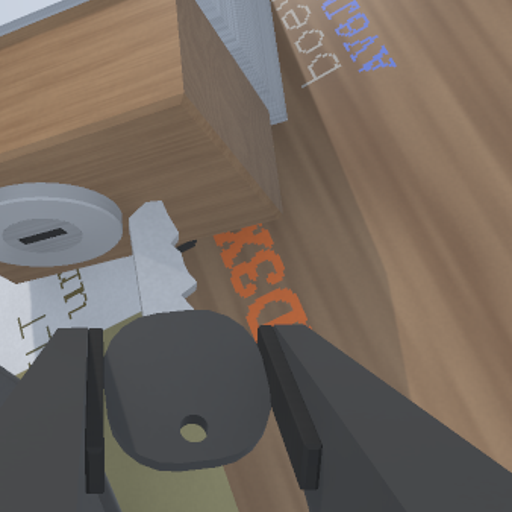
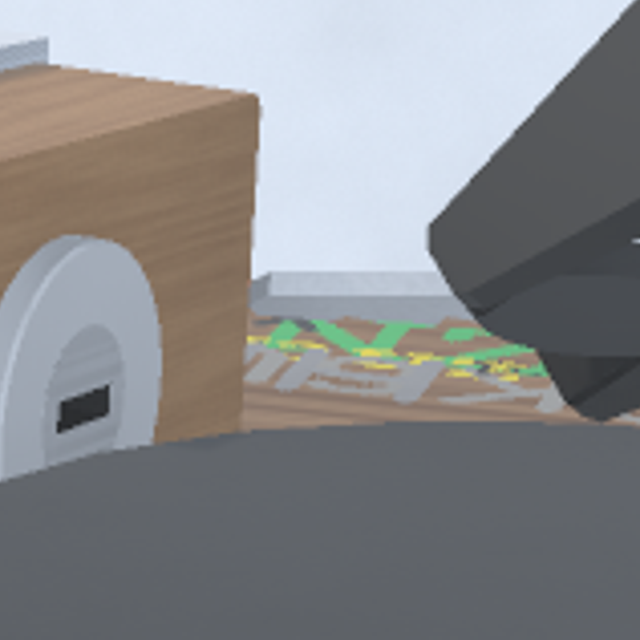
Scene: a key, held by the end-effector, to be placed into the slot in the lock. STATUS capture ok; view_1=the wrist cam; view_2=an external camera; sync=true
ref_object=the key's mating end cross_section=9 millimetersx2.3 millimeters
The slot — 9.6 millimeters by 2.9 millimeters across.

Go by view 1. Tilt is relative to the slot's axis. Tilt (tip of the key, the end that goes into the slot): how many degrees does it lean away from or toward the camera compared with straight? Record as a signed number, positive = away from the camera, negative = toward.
10.1°

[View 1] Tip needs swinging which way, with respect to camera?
Toward the camera.

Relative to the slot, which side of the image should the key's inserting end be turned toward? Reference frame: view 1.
Right

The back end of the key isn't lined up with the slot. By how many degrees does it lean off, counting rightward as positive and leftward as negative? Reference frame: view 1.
+4.2°

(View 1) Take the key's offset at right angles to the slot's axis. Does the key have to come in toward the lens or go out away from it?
out

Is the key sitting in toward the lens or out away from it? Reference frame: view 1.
in

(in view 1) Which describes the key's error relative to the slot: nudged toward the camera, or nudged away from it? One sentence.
It's nudged toward the camera.

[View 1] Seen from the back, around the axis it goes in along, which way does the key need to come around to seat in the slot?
Counterclockwise

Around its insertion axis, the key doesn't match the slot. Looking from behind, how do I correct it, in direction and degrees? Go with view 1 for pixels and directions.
Counter-clockwise by 28.4°

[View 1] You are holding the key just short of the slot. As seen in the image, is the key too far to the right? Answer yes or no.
Yes
